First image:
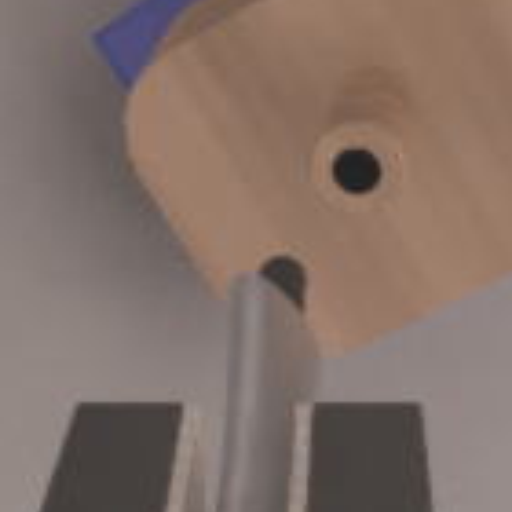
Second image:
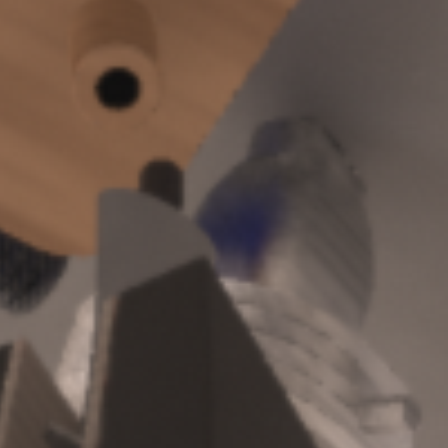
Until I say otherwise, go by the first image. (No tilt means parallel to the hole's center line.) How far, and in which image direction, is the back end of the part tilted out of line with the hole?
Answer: 6.1° to the right

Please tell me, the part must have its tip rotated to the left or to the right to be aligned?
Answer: To the right.

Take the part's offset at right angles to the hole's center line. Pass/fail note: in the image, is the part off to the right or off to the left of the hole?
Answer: Off to the left
